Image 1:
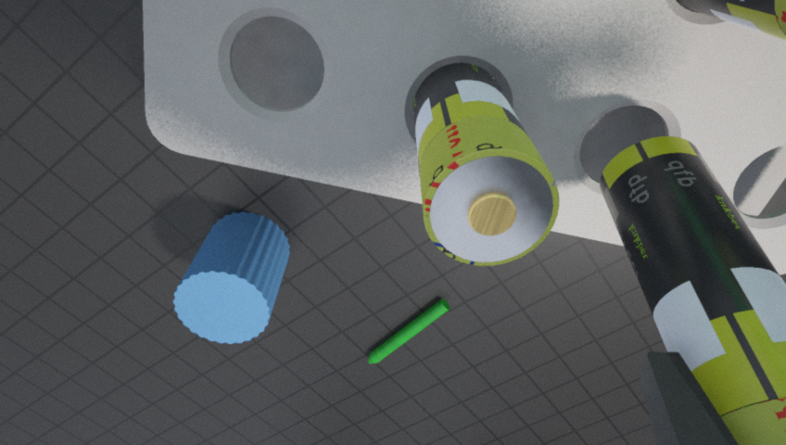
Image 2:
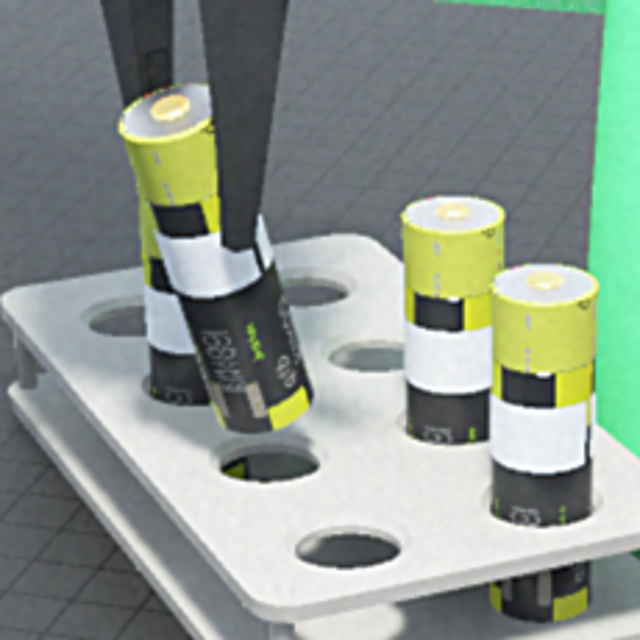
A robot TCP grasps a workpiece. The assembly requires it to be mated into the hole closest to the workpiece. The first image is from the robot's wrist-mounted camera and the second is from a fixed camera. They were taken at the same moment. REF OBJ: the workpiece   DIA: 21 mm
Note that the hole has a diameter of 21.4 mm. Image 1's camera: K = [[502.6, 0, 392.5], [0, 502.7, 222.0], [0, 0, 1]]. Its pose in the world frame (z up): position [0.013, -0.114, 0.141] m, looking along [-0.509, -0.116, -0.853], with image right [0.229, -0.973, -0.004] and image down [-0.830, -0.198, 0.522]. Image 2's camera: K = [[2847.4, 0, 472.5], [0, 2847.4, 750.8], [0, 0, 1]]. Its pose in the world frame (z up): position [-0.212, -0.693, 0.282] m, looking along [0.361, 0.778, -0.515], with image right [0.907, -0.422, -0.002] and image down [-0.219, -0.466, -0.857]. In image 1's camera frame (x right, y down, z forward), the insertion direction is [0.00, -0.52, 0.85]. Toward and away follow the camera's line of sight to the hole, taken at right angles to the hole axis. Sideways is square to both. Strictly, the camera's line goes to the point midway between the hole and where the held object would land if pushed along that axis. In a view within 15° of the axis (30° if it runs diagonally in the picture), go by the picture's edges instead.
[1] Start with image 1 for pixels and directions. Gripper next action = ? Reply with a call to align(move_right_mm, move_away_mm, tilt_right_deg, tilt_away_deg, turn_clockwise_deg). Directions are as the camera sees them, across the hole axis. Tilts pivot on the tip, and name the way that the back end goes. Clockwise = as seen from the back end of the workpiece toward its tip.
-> align(0.1, -0.1, 12, -12, 0)
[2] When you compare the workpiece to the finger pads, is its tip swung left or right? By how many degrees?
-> 1° left
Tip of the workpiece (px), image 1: (647, 172)
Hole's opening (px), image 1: (626, 150)
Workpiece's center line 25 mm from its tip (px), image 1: (694, 261)
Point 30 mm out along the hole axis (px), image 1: (687, 212)
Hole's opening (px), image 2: (268, 457)
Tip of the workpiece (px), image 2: (266, 404)
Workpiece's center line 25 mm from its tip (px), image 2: (234, 305)
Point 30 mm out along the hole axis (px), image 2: (263, 324)
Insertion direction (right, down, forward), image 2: [0.00, 0.86, 0.51]
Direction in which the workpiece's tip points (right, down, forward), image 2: [0.21, 0.73, 0.65]
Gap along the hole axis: 12.1 mm
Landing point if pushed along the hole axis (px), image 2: (268, 457)
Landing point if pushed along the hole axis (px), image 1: (626, 150)
